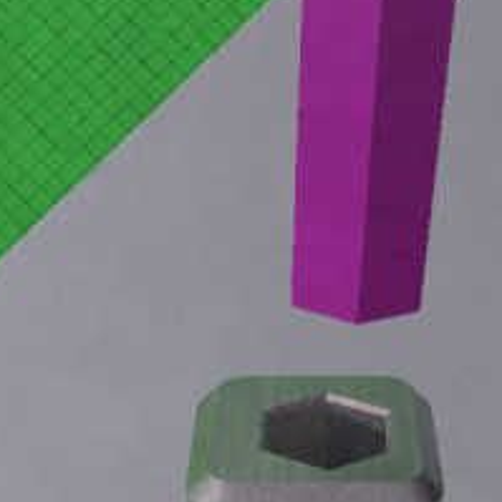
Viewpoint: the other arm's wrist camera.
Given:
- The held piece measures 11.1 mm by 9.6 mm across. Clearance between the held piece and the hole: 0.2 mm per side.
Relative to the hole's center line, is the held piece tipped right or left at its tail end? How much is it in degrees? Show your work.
Tip at x=354, y=292
10 mm back along its center line: x=364, y=156
If it were straight, that would be at x=357, y=156
The difference has a component of 6.8 px right
At about 14.18 px/mm, that's 6.8 / 14.18 = 0.5 mm
Its tail end leans asin(0.5 / 10) = 3° that way, so its tip points left
=> right, 3 degrees
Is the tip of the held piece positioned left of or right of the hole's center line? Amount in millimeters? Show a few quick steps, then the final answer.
Tip at x=354, y=292, hole at x=327, y=429
Gap along the axis ≈ 11.8 mm
Pushed straight in, it lands at x=351, y=429
Its miss has a component of 23.3 px right
Scale that way ≈ 12.07 px/mm
Offset = 23.3 / 12.07 = 1.9 mm
=> right, 1.9 mm
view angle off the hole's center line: 60 degrees
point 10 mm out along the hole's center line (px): x=328, y=315
